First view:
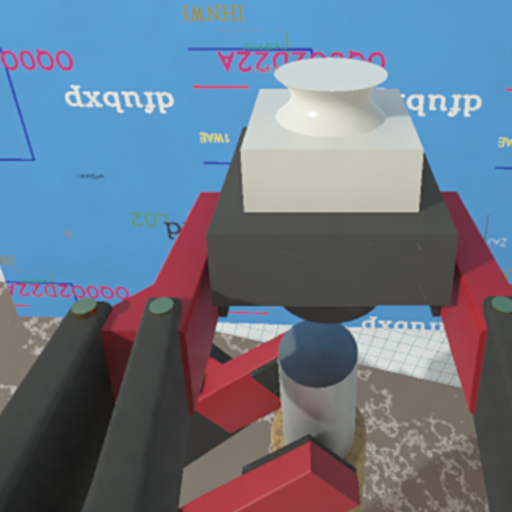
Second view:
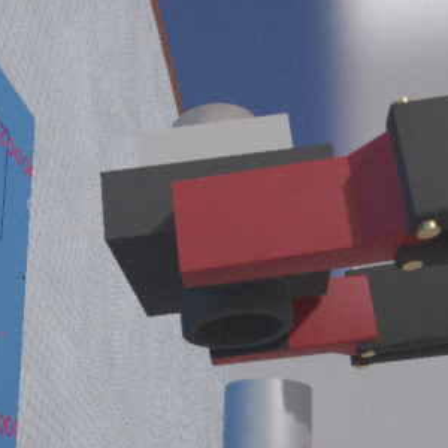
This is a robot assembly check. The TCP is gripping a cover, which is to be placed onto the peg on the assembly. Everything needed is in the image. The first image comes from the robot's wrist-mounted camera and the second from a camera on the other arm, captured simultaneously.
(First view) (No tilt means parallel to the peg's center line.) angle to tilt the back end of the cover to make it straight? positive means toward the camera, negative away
+8°

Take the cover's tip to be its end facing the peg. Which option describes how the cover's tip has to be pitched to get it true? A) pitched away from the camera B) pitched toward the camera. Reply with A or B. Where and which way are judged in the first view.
A

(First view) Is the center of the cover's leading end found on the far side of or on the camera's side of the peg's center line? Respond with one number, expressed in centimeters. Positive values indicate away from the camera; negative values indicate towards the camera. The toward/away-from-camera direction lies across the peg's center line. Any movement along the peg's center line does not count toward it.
0.85

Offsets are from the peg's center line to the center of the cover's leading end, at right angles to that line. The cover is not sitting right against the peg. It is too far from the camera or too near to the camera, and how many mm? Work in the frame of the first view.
Too far from the camera, by 8.5 mm.

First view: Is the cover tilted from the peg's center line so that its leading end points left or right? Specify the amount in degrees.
0 degrees

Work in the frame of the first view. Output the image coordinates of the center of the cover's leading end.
(329, 285)

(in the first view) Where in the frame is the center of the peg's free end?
(318, 350)

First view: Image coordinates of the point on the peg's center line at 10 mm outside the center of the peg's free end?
(317, 327)

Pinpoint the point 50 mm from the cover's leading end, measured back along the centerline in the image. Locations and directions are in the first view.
(330, 122)

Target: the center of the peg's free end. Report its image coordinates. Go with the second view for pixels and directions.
(268, 389)

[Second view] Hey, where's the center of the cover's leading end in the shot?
(238, 330)

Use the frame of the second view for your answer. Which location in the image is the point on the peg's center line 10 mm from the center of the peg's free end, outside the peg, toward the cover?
(269, 352)

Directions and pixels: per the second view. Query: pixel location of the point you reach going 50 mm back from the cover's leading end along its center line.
(219, 171)

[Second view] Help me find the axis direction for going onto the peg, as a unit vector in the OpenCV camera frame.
[-0.03, 0.97, -0.26]

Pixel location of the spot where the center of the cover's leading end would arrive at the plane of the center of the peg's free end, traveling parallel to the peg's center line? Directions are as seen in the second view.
(236, 391)

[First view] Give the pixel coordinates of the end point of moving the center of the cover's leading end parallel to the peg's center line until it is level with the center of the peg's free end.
(328, 326)
